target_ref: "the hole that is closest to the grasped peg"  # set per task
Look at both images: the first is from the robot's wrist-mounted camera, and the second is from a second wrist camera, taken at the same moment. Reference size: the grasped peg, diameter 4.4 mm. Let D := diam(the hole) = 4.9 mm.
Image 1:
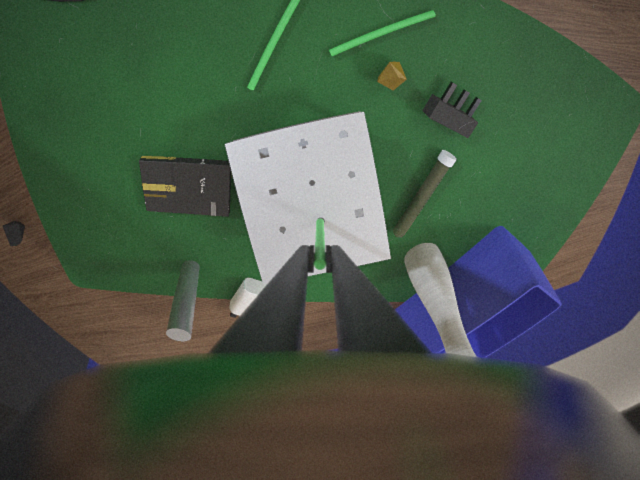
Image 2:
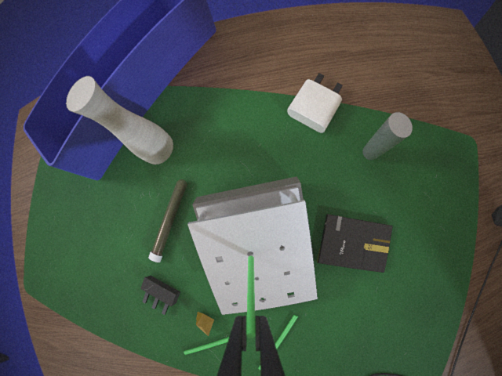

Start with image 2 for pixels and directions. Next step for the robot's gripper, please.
Move the grasped peg 1 mm nearer to the camera. Then guide it straight in.
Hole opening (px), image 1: [320, 221]
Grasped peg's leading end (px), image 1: [320, 222]
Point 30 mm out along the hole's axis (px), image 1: [321, 235]
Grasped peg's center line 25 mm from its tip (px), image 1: [320, 233]
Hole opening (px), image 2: [250, 254]
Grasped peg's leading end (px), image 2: [250, 258]
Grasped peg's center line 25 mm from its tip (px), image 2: [250, 280]
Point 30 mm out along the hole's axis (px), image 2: [249, 280]
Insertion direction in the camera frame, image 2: [0.01, -0.31, 0.95]
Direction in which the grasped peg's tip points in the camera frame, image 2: [0.00, -0.32, 0.95]
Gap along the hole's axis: 4 mm
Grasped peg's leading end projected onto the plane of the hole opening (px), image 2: [251, 255]
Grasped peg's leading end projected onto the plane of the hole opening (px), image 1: [319, 220]

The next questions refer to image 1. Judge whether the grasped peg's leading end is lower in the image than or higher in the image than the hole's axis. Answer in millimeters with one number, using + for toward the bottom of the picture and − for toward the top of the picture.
-1
